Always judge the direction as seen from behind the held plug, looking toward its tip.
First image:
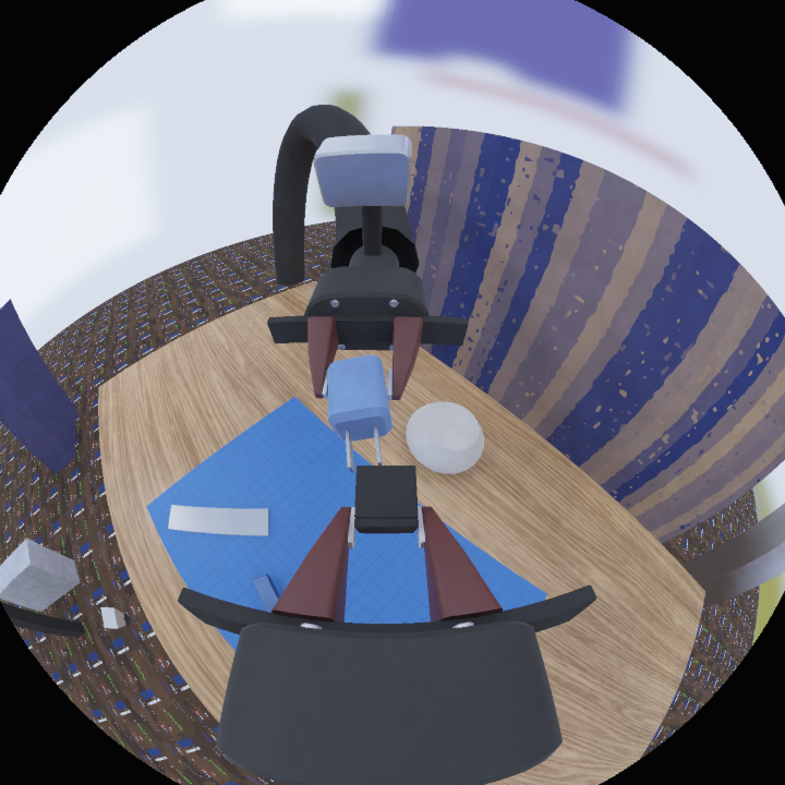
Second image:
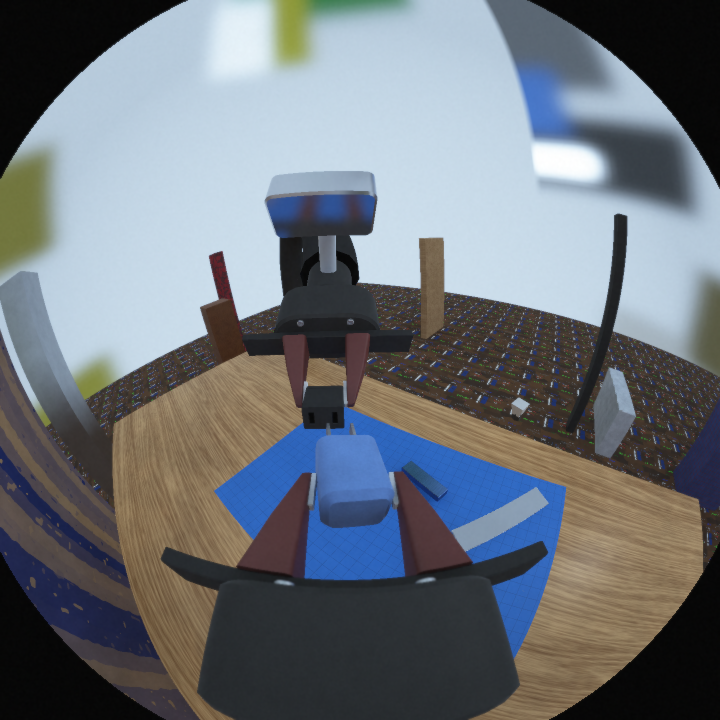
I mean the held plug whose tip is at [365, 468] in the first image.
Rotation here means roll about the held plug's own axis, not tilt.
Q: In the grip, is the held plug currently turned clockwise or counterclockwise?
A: clockwise
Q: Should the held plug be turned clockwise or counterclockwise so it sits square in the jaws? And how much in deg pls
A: counterclockwise, 7°
